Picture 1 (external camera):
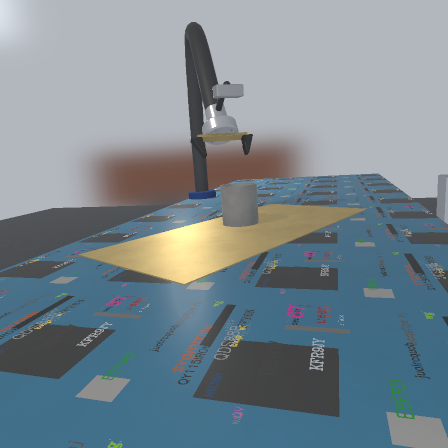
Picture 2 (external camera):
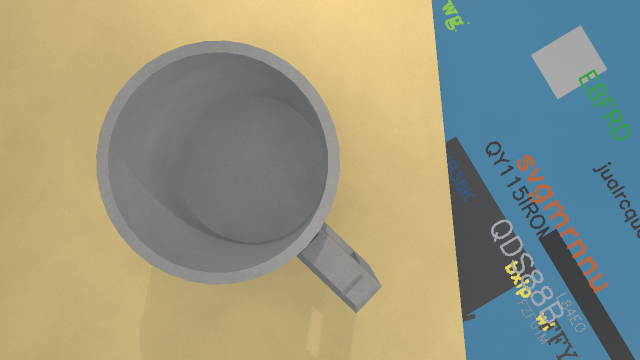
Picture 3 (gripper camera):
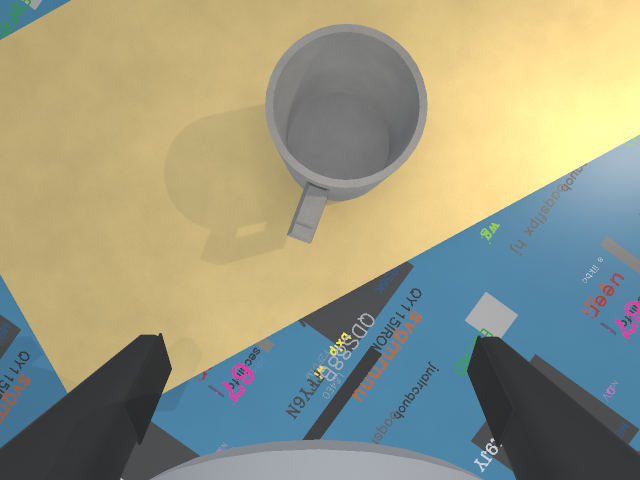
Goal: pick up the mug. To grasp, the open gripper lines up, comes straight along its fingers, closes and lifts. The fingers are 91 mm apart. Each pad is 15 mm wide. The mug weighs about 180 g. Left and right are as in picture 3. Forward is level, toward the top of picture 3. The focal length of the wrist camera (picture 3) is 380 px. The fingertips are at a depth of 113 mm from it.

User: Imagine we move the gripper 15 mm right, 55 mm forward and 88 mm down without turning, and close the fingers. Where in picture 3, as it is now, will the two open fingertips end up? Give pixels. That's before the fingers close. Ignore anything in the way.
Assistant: (261, 195) and (434, 196)

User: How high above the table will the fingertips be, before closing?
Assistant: 47 mm

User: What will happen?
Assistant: It's held firmly, and lifts cleanly.

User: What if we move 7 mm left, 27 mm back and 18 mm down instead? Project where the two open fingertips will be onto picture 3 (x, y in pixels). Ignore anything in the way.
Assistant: (169, 411) and (430, 412)

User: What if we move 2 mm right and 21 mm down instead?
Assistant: (196, 332) and (453, 334)

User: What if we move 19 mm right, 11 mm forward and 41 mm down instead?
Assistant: (253, 291) and (478, 292)

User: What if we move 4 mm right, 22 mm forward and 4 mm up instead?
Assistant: (174, 278) and (491, 280)
